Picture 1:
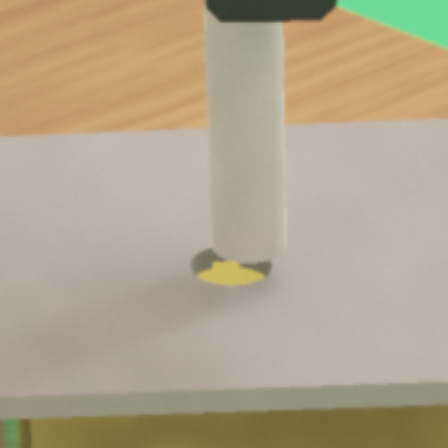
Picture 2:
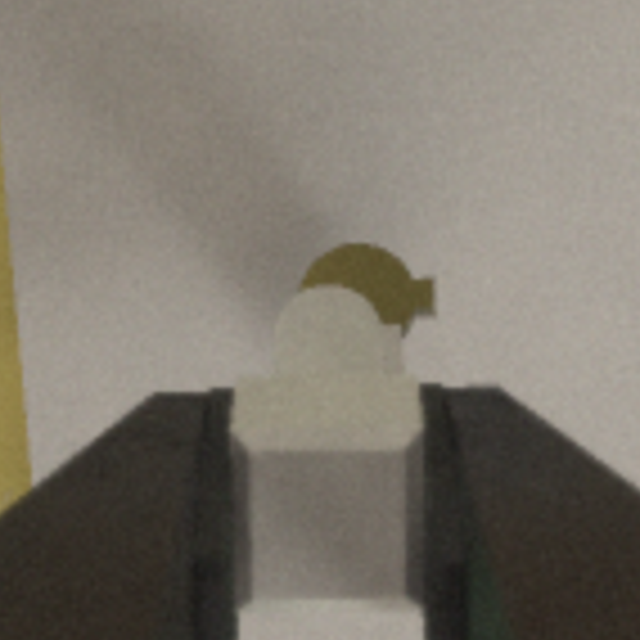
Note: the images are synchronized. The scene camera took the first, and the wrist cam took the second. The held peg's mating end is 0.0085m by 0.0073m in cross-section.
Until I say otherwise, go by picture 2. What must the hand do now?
Tilt the held peg's back end 2° toward the bottom of the picture, pivoting on its tip. Twist it 2° anticlockwise, as seen from its back end. Shift the held peg 0.002 m to the right and 0.002 m toward the top of the picture. Then guide it straight in.
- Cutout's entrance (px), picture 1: [230, 265]
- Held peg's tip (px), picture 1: [249, 245]
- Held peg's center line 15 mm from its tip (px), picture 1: [245, 108]
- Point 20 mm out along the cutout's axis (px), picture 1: [232, 83]
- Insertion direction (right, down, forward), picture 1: [0.06, 0.90, 0.43]
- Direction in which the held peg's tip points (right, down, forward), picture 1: [0.10, 0.90, 0.43]
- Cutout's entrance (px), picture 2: [358, 301]
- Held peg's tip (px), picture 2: [328, 338]
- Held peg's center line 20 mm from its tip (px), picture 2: [328, 412]
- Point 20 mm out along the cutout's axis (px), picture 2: [362, 381]
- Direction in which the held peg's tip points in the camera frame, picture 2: [-0.01, -0.26, 0.97]
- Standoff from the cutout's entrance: 0.003 m
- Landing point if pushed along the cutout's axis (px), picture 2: [328, 325]
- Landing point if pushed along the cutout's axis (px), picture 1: [249, 274]
